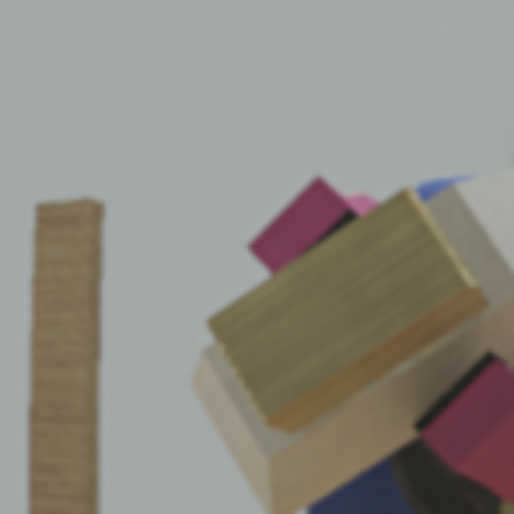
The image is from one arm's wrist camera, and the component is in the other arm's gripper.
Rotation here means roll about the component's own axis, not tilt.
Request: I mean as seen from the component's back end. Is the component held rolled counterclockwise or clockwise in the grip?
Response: Counterclockwise
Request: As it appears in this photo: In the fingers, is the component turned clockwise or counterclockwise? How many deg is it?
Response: 11° clockwise
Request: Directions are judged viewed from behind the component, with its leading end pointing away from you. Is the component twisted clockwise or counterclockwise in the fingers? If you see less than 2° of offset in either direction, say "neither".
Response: Counterclockwise
